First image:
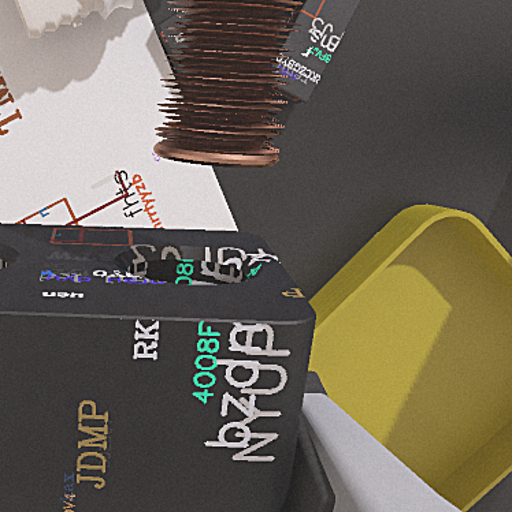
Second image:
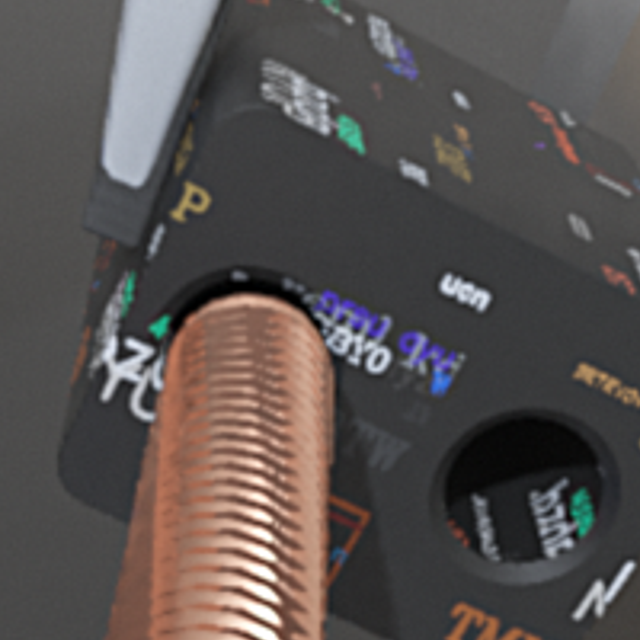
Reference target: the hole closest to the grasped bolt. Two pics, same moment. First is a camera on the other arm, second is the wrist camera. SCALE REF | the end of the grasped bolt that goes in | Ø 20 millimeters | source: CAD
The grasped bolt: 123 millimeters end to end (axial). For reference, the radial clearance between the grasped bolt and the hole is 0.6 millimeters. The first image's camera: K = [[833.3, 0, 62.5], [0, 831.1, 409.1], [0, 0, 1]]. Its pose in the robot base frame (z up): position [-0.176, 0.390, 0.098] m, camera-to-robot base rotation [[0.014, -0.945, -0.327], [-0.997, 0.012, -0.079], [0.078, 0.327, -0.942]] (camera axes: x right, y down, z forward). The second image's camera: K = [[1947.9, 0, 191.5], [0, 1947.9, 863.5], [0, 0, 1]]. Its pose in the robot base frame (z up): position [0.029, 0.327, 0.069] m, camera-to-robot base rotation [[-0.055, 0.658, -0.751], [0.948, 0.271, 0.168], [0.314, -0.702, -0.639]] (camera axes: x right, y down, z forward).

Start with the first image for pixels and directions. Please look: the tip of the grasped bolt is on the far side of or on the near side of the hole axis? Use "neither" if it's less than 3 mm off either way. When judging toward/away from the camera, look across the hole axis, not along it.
near side
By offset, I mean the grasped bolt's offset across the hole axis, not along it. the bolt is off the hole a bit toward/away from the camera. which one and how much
toward, 5.2 mm
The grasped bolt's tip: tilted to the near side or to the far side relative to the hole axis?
near side
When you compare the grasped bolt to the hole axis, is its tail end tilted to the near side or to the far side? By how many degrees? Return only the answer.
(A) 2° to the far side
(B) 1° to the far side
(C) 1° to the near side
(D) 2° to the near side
A
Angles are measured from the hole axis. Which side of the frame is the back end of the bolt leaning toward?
Right
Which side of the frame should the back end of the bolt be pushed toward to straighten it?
Left
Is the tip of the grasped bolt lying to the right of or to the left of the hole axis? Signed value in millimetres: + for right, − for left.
2.7
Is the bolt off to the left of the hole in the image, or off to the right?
It's off to the right.
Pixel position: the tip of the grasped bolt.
(214, 159)
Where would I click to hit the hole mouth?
(187, 263)
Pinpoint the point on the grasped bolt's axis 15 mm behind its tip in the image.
(228, 54)
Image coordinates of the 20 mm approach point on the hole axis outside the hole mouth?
(198, 141)
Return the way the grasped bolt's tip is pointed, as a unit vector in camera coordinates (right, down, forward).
[-0.07, 0.91, 0.40]
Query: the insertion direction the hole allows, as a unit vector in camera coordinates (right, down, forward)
[-0.02, 0.91, 0.42]
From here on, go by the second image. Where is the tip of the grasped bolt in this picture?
(249, 374)
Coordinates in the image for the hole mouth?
(244, 364)
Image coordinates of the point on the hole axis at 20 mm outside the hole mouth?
(244, 427)
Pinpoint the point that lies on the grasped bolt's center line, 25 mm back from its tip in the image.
(238, 462)
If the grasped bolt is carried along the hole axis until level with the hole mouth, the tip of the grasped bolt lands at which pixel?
(249, 319)
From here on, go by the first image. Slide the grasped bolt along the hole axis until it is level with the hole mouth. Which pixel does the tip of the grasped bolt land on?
(203, 272)
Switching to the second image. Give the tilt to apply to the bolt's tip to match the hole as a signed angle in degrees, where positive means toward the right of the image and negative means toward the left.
-3°
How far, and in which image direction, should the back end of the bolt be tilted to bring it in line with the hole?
3° to the right
